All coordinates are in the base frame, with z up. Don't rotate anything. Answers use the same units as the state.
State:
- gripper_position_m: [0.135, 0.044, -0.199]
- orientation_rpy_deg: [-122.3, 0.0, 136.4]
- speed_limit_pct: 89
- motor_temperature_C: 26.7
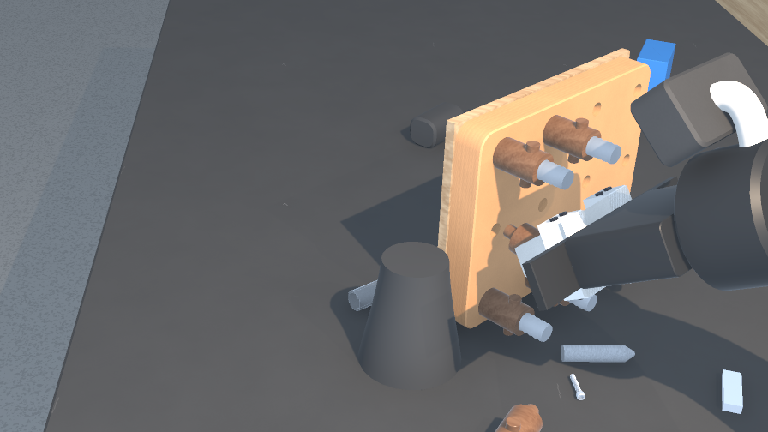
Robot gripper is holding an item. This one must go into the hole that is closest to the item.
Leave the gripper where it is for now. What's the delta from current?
[0.000, 0.000, 0.000]
